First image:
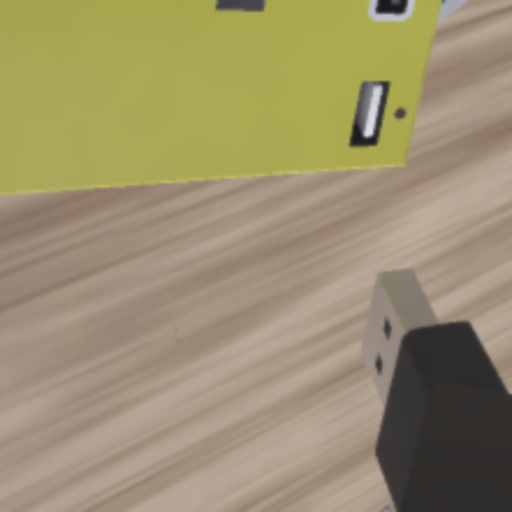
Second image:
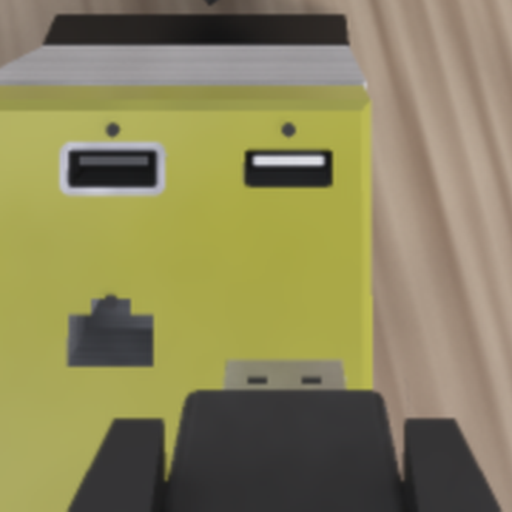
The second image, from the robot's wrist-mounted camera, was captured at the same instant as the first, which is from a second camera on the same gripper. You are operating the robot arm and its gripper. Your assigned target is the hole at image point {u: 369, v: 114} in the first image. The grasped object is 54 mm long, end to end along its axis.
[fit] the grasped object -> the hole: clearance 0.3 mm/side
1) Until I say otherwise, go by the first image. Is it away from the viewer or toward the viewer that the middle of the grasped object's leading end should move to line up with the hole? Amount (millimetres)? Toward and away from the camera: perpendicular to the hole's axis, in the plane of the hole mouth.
7 mm away
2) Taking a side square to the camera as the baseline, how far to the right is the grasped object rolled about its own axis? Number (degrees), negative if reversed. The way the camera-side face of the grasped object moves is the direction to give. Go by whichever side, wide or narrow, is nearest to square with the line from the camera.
+28
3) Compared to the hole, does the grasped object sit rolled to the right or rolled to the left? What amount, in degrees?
0°
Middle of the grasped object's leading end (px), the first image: x=385, y=308
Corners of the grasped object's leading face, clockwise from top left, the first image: x=376, y=270, x=412, y=266, x=393, y=344, x=359, y=349
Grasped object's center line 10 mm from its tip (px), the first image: x=414, y=372
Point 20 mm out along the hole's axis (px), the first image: x=411, y=188
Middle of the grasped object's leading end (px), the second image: x=284, y=380
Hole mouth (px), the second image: x=288, y=168
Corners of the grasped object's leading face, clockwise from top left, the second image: x=226, y=358, x=342, y=358, x=342, y=403, x=225, y=403
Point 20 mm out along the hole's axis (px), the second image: x=289, y=203
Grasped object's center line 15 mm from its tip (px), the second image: x=284, y=448
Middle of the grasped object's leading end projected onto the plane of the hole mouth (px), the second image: x=284, y=257
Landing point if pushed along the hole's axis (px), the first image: x=297, y=114
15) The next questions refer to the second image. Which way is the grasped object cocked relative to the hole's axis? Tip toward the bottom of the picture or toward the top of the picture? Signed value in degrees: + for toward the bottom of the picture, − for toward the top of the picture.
0
